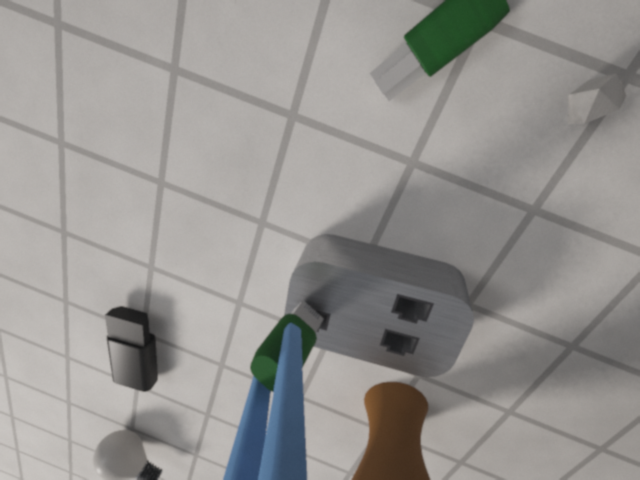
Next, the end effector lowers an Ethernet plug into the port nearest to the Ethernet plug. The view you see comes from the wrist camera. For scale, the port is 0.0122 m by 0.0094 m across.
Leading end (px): (308, 313)
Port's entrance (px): (312, 317)
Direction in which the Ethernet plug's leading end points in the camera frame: [0.26, -0.28, 0.93]
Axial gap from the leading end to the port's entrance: 3 mm
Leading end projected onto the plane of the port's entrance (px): (309, 310)
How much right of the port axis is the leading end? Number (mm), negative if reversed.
-2
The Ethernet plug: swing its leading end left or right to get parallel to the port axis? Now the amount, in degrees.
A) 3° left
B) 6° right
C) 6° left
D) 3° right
C
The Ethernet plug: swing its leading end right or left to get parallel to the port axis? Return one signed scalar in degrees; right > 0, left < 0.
-6
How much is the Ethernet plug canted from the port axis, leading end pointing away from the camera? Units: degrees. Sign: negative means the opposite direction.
10
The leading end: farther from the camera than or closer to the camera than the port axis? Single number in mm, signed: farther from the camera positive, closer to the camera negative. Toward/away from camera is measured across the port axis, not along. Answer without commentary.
-4
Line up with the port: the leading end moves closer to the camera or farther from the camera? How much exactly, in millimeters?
4 mm farther
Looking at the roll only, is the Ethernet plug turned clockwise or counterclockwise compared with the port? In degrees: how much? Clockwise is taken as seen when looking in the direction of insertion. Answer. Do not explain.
27° clockwise
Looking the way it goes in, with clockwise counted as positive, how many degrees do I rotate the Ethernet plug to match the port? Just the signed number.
-27
